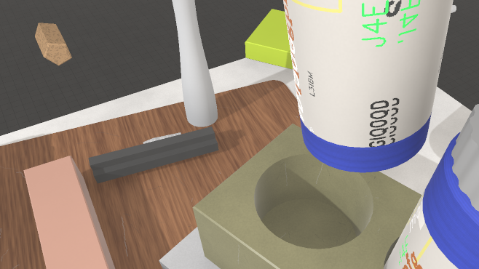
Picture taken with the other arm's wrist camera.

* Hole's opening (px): (313, 196)
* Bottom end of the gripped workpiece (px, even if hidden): (363, 131)
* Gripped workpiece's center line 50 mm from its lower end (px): (365, 15)
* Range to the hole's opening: 17.7 cm
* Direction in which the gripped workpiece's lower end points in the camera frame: [0.13, 0.63, 0.76]
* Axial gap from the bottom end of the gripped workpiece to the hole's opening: 28 mm
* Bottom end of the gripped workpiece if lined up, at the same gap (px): (321, 153)
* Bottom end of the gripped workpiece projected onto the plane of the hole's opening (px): (351, 174)
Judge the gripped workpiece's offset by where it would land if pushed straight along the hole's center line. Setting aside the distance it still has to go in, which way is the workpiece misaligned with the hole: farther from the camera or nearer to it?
Farther
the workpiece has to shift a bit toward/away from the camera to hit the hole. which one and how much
toward, 19 mm
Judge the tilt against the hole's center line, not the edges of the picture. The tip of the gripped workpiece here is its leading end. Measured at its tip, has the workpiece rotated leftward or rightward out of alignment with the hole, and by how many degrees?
Rightward, 11°
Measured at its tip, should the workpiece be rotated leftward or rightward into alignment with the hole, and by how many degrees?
Leftward, 11°
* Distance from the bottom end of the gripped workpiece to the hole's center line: 24 mm
